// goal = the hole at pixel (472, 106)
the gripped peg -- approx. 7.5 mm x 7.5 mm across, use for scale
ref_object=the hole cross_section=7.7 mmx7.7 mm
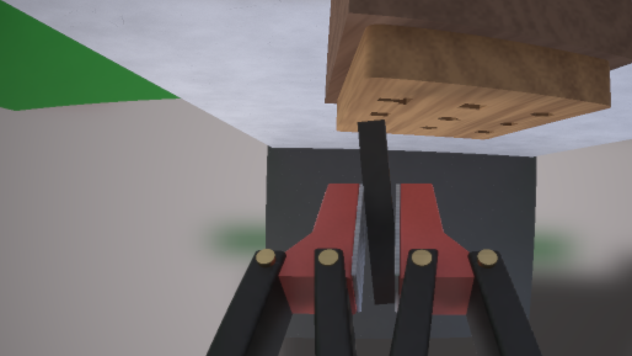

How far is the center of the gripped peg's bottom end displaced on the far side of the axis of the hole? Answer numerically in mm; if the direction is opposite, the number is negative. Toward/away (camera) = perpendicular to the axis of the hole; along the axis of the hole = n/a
-17.3

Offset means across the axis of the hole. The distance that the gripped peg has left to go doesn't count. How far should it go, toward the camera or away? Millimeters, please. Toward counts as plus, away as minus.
-17.3 mm

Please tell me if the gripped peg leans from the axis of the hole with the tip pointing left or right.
Left

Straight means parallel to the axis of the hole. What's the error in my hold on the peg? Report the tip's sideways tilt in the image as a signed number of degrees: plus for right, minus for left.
-6.4°
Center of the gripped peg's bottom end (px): [371, 122]
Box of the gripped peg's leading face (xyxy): [357, 119, 385, 125]
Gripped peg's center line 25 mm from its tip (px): [379, 210]
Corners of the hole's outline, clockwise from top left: [457, 107], [465, 103], [488, 106], [479, 110]
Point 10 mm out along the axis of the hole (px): [472, 137]
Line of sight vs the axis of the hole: 78.8°
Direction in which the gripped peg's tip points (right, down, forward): [-0.09, -0.99, -0.09]
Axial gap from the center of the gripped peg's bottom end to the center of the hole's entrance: 8.6 mm
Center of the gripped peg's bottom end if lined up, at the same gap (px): [472, 133]
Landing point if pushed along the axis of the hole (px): [372, 92]
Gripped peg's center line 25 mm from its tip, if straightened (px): [369, 210]
